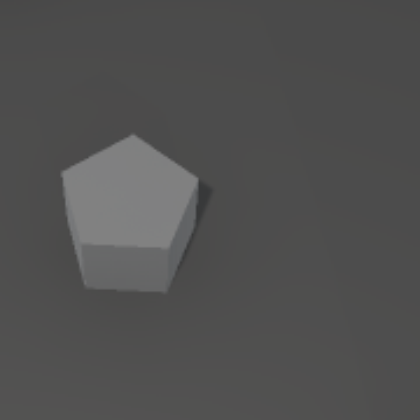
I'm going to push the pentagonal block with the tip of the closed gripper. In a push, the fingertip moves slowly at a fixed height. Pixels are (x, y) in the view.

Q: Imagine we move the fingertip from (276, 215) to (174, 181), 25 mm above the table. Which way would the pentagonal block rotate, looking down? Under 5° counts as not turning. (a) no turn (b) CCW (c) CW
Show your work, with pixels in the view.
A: In the view, it goes mostly left.
The center of mass is at (129, 218). Projected to the push's height, it's at (128, 204).
The push's line passes above the center of mass.
Pushing left, above the center of mass, turns it counterclockwise.
Answer: b
